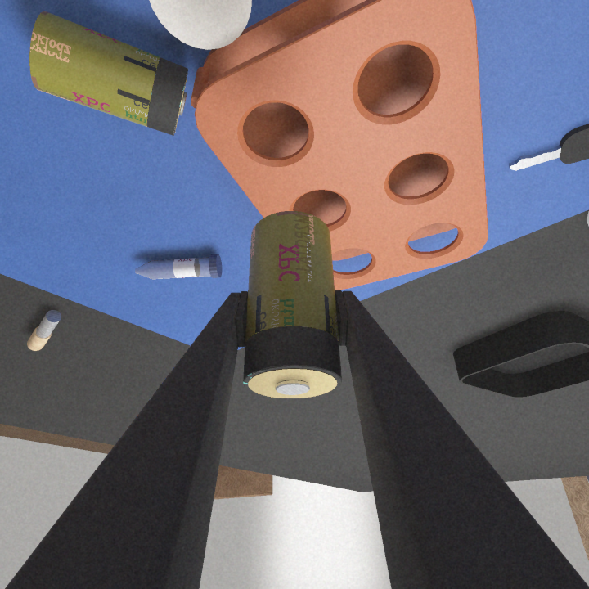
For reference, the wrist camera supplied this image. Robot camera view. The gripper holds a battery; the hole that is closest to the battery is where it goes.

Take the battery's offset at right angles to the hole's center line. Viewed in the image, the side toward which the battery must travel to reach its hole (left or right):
Left
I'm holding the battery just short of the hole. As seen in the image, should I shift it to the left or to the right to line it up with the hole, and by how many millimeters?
To the left, 5.4 mm
